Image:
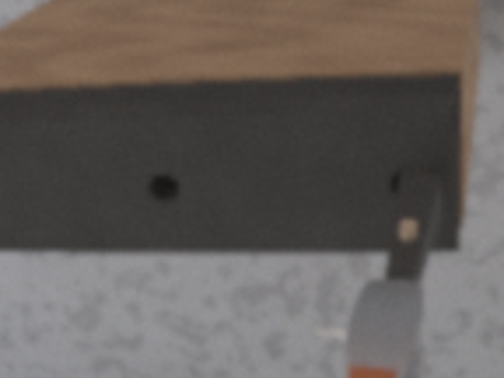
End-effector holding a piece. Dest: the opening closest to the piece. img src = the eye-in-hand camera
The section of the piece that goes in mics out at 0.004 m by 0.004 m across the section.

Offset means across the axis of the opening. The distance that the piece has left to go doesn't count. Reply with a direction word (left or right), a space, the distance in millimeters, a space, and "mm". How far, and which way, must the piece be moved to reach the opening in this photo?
left 2.5 mm
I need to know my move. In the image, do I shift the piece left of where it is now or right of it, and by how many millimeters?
Left of it, 2.5 mm
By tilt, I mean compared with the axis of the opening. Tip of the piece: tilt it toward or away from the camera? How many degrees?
Away, 3°
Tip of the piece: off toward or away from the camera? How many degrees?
Toward, 3°
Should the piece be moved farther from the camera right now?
Yes
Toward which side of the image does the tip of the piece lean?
Right
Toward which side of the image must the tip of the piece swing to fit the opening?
Left
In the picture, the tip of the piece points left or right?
right
